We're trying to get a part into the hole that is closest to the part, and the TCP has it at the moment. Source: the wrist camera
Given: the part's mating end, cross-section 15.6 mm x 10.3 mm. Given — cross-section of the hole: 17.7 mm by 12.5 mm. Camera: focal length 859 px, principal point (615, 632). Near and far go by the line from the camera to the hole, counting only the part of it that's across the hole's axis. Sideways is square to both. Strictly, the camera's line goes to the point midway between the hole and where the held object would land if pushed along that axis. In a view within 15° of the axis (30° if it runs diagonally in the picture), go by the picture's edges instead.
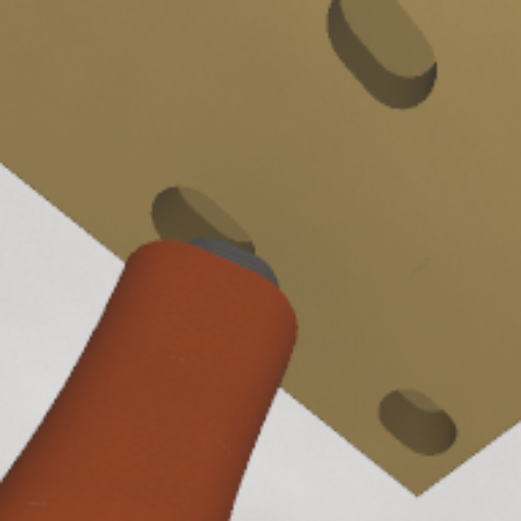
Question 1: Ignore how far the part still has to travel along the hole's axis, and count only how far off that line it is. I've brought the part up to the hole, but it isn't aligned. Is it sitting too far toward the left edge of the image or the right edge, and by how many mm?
The right edge, 5.9 mm

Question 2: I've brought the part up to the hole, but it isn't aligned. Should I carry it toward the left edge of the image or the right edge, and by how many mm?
The left edge, 5.9 mm

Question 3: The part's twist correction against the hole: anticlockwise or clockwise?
The twist correction is clockwise.
